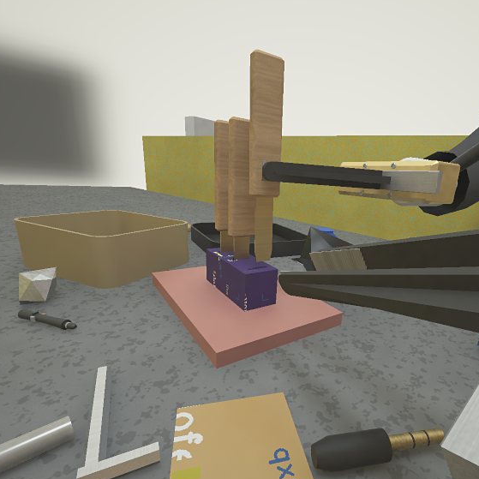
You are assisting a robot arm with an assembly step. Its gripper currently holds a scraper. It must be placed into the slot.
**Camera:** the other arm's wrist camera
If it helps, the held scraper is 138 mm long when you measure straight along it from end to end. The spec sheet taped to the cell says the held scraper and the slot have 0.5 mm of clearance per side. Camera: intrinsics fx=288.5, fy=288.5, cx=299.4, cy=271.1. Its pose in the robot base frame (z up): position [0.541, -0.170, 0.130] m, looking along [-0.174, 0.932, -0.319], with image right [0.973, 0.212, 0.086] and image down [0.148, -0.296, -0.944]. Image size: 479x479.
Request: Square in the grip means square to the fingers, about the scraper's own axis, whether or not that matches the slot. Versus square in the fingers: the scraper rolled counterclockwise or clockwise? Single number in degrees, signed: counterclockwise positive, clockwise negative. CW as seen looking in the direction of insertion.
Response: 0.0
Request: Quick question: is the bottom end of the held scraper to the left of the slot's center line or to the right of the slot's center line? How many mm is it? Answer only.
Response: 4.4 mm right
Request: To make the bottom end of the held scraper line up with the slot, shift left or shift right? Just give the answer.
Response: left
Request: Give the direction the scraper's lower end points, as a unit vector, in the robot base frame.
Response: [0.03, -0.01, -1.00]
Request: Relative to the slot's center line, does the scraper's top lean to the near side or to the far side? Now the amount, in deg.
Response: 1.3° to the far side
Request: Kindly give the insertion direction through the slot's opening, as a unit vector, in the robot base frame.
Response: [0.00, 0.00, -1.00]
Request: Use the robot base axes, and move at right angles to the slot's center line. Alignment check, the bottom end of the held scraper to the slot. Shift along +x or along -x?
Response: -x
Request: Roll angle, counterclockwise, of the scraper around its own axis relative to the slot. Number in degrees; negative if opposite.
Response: -3.0
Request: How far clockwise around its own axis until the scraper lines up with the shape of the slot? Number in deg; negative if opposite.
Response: -3.0
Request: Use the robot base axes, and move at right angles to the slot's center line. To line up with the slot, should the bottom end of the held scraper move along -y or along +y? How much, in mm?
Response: 0.3 mm +y
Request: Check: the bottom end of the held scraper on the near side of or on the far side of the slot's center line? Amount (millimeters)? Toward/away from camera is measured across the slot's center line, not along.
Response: Hard to tell from this view: probably between 9.0 mm to the near side and 2.0 mm to the far side. A closer look or another angle would help.
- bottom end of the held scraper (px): [263, 260]
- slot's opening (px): [257, 267]
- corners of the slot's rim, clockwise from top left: [247, 268], [264, 266], [266, 267], [249, 269]
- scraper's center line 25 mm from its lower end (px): [263, 229]
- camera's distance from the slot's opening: 23.3 cm
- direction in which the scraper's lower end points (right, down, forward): [-0.06, 0.95, 0.30]
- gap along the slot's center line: 6.5 mm
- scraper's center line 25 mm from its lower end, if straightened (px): [264, 229]
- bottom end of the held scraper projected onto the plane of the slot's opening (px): [262, 268]
